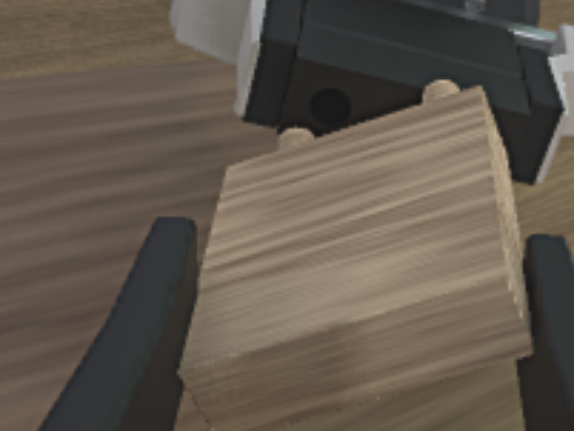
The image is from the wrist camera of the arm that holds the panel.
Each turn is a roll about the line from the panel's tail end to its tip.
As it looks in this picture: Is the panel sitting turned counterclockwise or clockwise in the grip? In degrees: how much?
Counterclockwise, 24°
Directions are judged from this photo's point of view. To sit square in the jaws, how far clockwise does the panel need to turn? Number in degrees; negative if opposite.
24
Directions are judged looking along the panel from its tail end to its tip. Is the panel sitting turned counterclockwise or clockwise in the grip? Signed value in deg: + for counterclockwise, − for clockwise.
24
